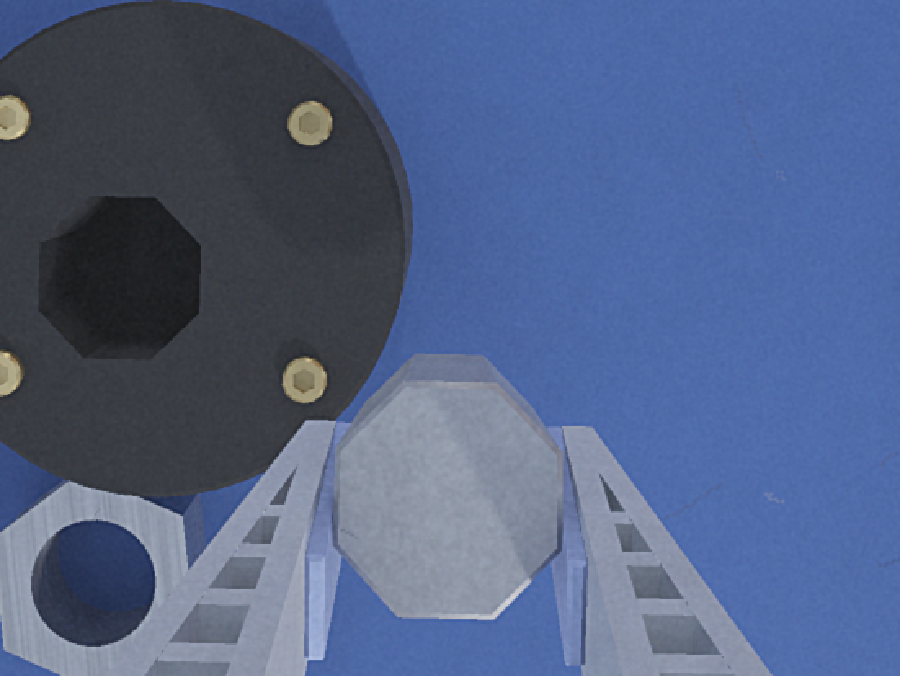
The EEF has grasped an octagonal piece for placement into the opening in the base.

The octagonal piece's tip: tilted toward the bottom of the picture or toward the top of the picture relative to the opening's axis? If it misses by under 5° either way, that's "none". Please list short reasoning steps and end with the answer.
Tip at (447, 439)
50 mm back along its center line: (448, 491)
If it were straight, that would be at (445, 548)
The difference has a component of 55.9 px toward the top of the picture
At about 9.87 px/mm, that's 55.9 / 9.87 = 5.7 mm
Its rear end leans asin(5.7 / 50) = 7° that way, so its tip points toward the bottom of the picture
Answer: down

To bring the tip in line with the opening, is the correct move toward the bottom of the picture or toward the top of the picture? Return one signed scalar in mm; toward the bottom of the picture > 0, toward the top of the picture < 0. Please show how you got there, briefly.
Tip at (447, 439), opening at (119, 277)
Gap along the axis ≈ 20.6 mm
Pushed straight in, it lands at (448, 408)
Its miss has a component of 130.3 px toward the bottom of the picture
Scale that way ≈ 6.67 px/mm
Offset = 130.3 / 6.67 = 19.5 mm
Answer: -19.5

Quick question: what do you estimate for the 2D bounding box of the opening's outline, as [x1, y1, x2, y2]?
[38, 196, 200, 359]

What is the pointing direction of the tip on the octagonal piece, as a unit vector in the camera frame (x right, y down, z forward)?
[0.00, 0.16, 0.99]

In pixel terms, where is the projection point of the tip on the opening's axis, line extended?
(85, 294)

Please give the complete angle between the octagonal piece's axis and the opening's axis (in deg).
7
